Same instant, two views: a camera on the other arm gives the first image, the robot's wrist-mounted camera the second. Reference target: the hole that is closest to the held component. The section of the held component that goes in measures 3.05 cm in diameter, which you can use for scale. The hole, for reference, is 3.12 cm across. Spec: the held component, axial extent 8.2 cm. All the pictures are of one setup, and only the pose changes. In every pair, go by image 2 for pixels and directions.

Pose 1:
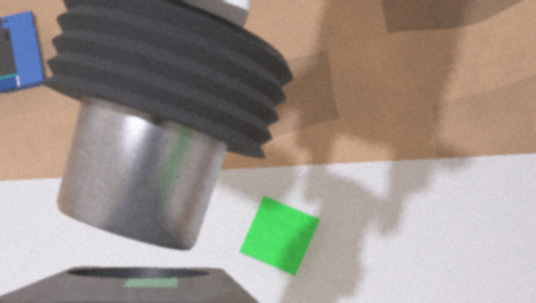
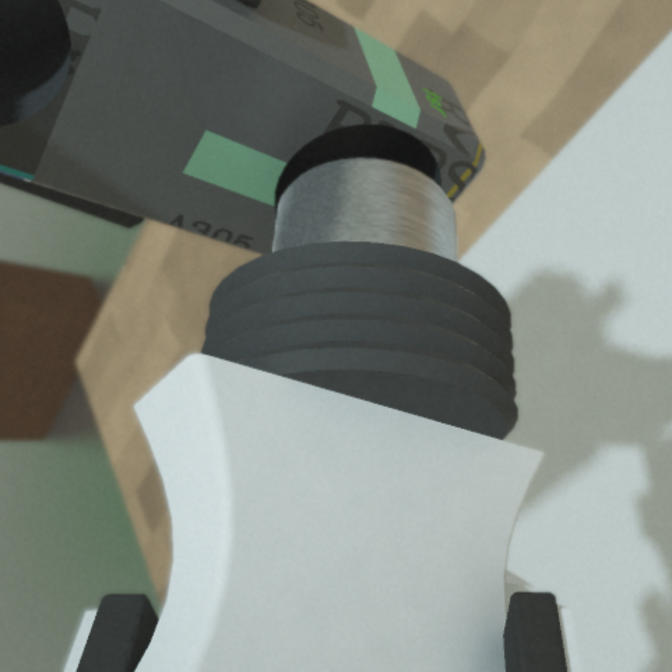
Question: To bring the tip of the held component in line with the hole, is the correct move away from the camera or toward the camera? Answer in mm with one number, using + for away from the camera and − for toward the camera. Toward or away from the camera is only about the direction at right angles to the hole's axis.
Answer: 3.4

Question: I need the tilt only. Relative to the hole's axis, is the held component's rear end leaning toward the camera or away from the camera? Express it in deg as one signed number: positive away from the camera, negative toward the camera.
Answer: 8.4

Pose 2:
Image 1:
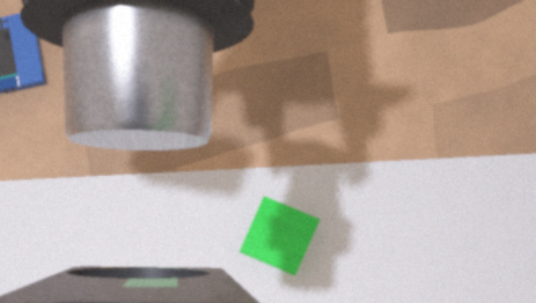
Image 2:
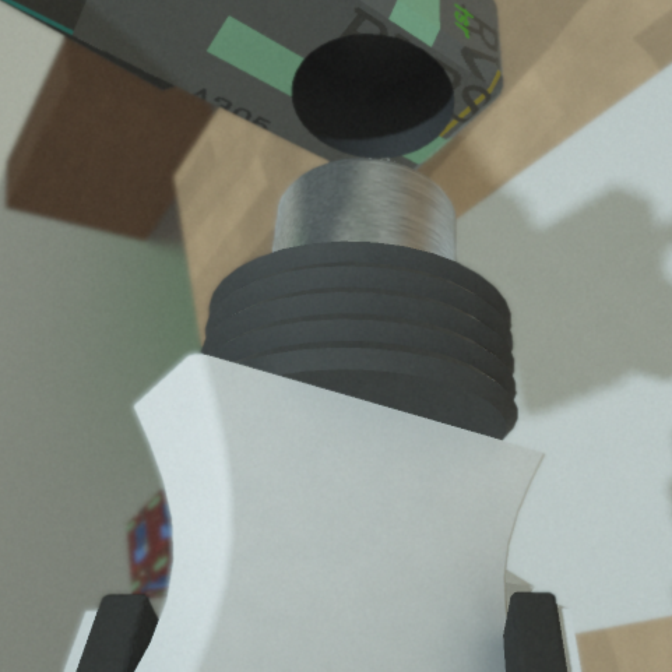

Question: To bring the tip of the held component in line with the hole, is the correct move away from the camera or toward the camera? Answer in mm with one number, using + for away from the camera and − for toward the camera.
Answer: 0.0

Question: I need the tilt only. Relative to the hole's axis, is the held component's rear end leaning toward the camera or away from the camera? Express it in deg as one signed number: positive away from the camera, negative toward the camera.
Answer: 0.0

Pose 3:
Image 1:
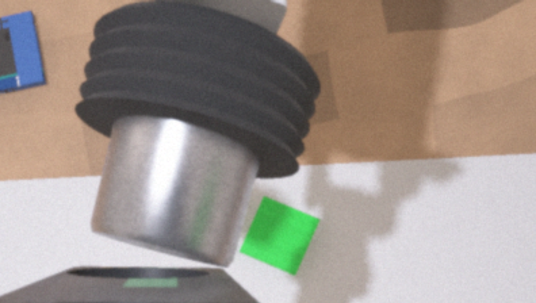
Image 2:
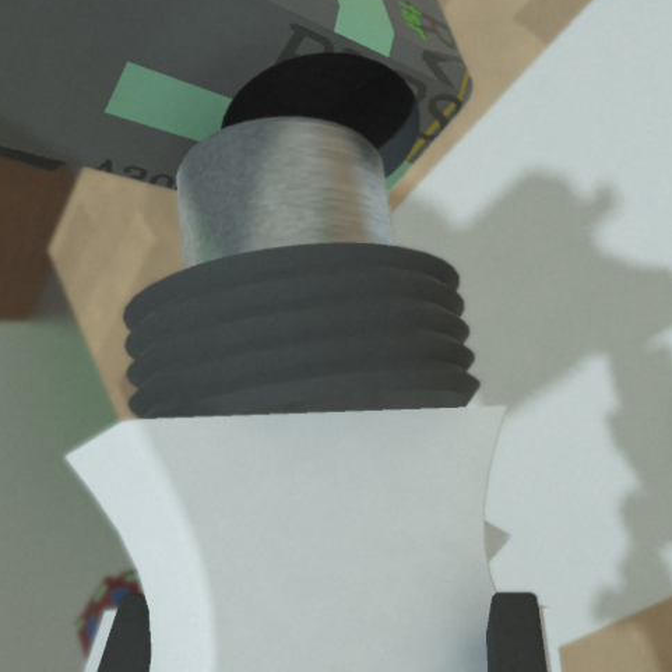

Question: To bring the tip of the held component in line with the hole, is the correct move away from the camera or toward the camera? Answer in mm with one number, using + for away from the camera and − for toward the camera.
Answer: -0.3

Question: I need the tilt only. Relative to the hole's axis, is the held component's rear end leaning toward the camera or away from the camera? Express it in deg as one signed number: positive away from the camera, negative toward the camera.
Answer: 14.0

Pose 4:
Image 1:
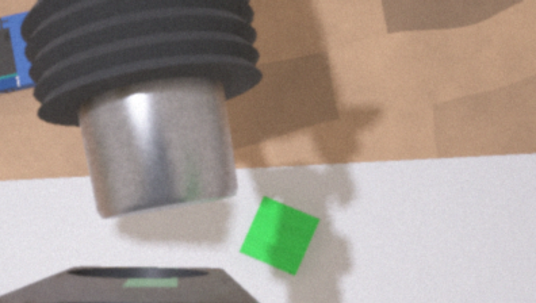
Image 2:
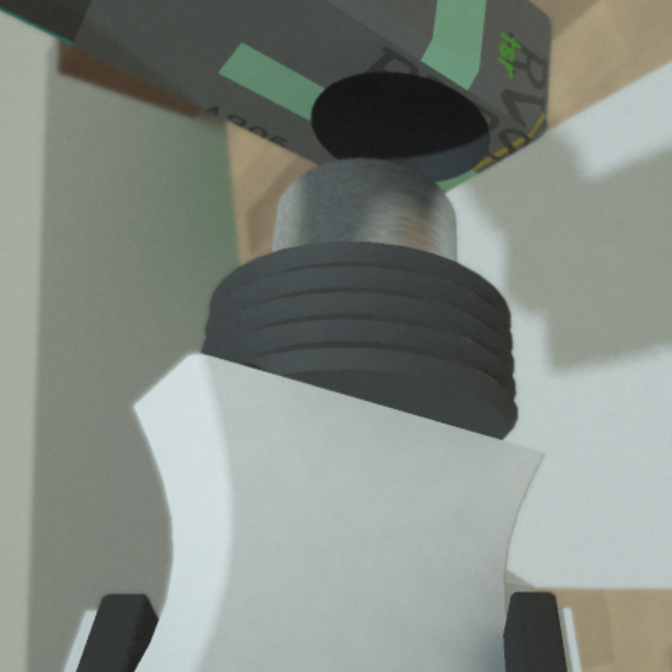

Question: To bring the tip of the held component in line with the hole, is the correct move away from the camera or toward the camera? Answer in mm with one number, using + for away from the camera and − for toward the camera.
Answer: -5.5

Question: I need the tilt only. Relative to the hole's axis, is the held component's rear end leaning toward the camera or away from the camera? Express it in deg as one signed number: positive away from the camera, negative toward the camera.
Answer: -9.1
